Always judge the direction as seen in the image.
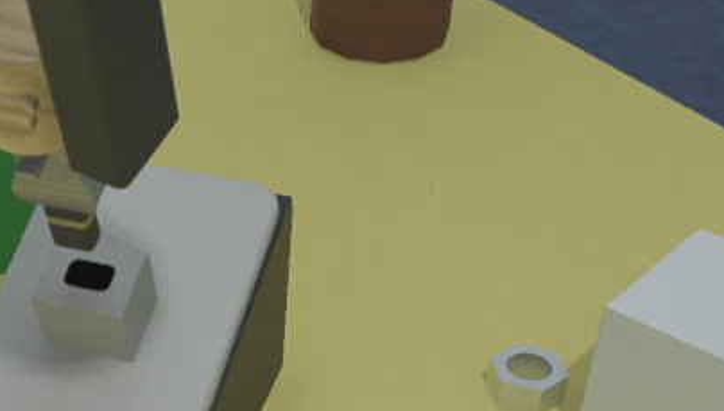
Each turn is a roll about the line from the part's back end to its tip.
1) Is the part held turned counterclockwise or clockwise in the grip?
counterclockwise

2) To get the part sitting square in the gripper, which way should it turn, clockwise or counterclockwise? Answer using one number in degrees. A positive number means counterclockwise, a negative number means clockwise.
-13
